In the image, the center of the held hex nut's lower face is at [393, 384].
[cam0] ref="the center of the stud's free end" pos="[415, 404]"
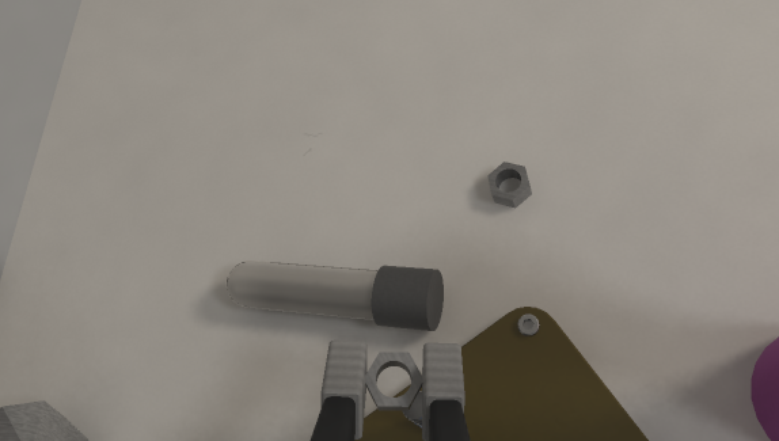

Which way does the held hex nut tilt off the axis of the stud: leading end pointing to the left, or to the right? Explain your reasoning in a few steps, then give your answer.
Leading end at [393, 384]
10 mm back along its center line: [393, 373]
If it were straight, that would be at [378, 371]
The difference has a component of 15.0 px to the right
At about 5.39 px/mm, that's 15.0 / 5.39 = 2.8 mm
Its rear end leans asin(2.8 / 10) = 16° that way, so its leading end points to the left
So: Left
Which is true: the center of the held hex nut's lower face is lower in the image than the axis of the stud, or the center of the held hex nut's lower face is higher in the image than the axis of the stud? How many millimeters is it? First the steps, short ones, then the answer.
Leading end at [393, 384], stud at [415, 404]
Gap along the axis ≈ 8.4 mm
Pushed straight on, it lands at [406, 393]
Its miss has a component of 12.1 px toward the top of the picture
Scale that way ≈ 5.27 px/mm
Offset = 12.1 / 5.27 = 2.3 mm
So: 2.3 mm higher
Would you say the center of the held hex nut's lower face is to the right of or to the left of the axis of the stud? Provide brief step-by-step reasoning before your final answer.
Leading end at [393, 384], stud at [415, 404]
Gap along the axis ≈ 8.4 mm
Pushed straight on, it lands at [406, 393]
Its miss has a component of 9.3 px to the left
Scale that way ≈ 4.9 px/mm
Offset = 9.3 / 4.9 = 1.9 mm
So: Left
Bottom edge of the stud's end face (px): [415, 420]
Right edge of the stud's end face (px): [429, 404]
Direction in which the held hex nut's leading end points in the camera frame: [-0.01, 0.47, 0.88]
